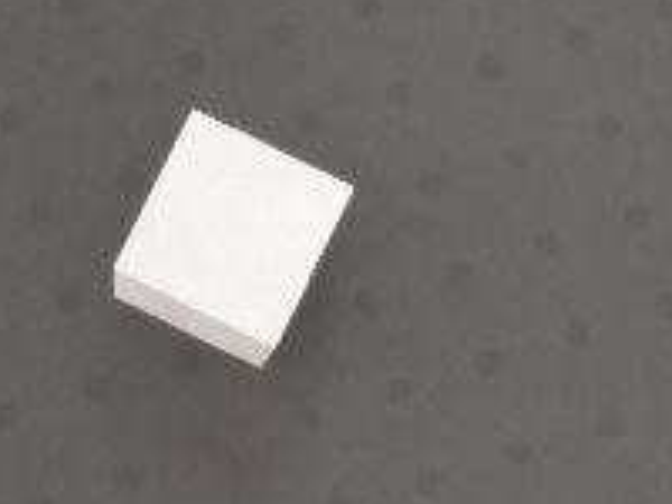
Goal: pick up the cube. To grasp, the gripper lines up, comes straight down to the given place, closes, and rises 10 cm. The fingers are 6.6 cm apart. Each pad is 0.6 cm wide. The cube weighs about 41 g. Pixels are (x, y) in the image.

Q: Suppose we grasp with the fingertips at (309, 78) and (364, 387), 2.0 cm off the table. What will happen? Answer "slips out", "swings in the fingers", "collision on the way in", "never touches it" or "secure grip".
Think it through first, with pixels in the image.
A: Way in: clear.
The fingers overlap it by 1.6 cm from their tips.
They meet a corner or a slope.
That's too steep for friction to hold.
Answer: slips out
